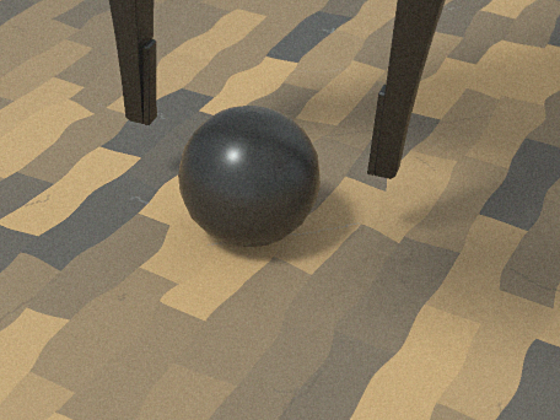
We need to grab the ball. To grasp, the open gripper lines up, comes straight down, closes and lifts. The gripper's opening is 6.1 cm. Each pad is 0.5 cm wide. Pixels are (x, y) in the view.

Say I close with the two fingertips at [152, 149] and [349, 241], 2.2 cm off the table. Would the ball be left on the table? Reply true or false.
true
